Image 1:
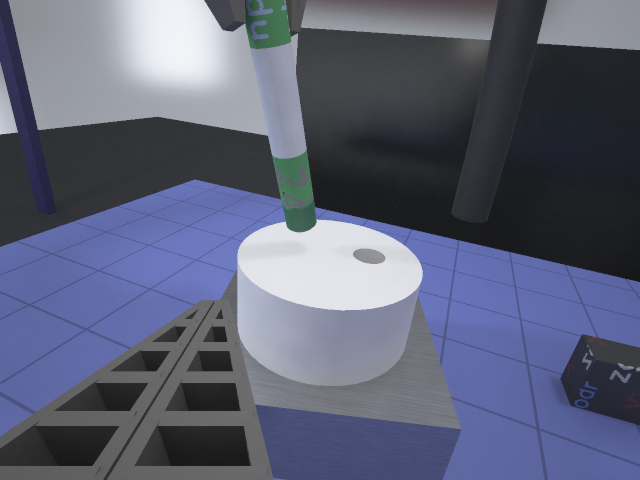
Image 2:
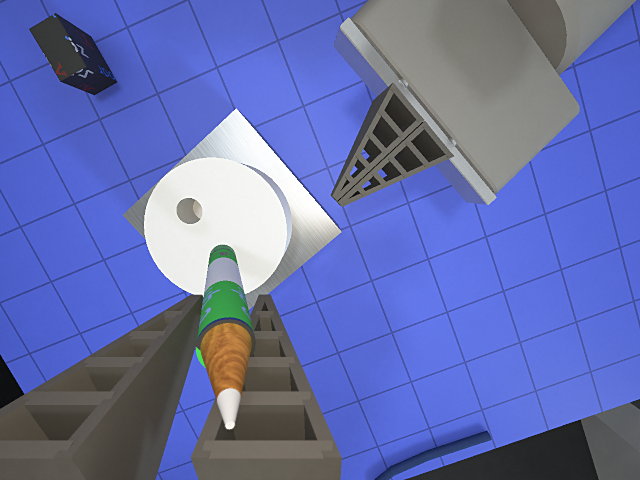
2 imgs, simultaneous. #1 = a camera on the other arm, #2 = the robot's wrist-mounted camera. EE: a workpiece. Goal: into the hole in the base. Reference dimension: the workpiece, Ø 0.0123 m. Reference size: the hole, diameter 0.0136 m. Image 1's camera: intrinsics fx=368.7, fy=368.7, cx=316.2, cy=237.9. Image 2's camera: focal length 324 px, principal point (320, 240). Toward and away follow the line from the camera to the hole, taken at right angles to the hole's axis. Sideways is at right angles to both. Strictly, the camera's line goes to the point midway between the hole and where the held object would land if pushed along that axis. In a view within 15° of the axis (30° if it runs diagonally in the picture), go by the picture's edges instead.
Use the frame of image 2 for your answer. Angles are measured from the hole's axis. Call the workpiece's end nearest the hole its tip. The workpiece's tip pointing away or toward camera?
away
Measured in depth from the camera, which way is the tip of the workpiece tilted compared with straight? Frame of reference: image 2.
Away from the camera
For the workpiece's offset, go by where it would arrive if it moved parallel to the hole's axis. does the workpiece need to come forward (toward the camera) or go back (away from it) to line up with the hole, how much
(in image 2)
back, 9.8 mm
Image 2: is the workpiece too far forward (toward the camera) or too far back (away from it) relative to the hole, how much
too far forward, 9.8 mm
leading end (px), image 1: (301, 224)
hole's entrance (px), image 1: (369, 255)
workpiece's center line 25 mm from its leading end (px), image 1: (292, 168)
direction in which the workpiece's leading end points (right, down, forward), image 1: [0.12, 0.79, 0.61]
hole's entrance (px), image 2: (189, 211)
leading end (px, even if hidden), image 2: (222, 256)
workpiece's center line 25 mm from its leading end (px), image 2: (223, 268)
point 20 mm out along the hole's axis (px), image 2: (172, 214)
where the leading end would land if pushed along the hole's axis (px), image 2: (228, 251)
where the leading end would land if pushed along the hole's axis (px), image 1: (300, 249)
